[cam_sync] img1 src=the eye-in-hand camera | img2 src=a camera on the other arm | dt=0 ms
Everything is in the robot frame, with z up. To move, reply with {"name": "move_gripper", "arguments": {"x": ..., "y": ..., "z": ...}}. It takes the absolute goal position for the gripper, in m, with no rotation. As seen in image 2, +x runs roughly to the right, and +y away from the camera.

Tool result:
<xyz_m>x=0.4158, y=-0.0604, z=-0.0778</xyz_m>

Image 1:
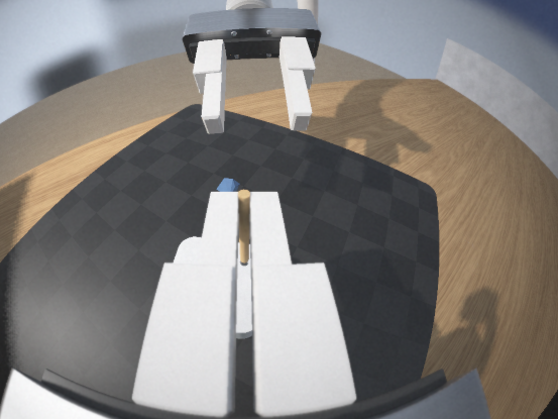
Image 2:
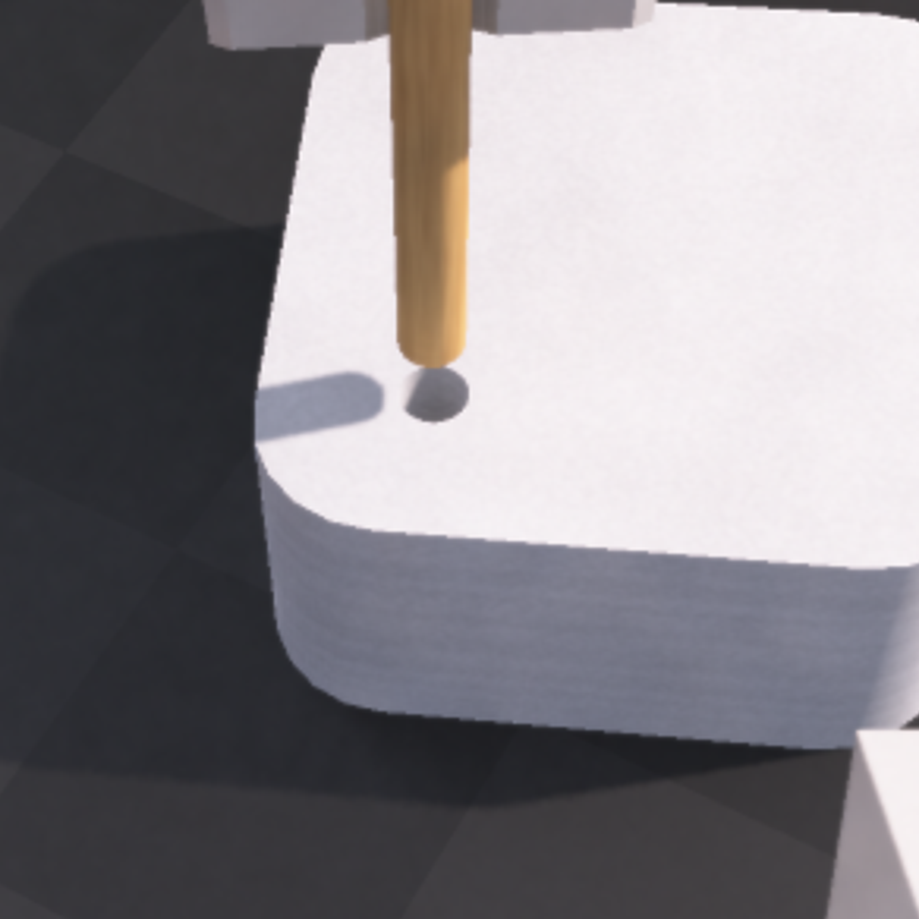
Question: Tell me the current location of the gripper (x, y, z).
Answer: x=0.4158, y=-0.0604, z=-0.0778
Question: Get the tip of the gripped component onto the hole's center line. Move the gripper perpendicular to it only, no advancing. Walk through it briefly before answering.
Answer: Now at x=0.4158, y=-0.0604, z=-0.0778
Move by x=0.0002, y=-0.0009, z=0.0000
x: 0.4158 + 0.0002 = 0.4160
y: -0.0604 - 0.0009 = -0.0613
z: -0.0778 + 0.0000 = -0.0778
So: {"name": "move_gripper", "arguments": {"x": 0.4160, "y": -0.0613, "z": -0.0778}}
